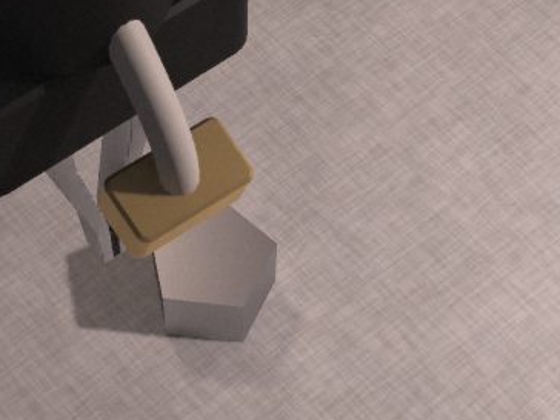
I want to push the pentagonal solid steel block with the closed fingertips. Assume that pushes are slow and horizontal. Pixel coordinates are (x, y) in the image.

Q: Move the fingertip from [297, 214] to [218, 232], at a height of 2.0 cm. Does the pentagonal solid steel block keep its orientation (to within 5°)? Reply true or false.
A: false
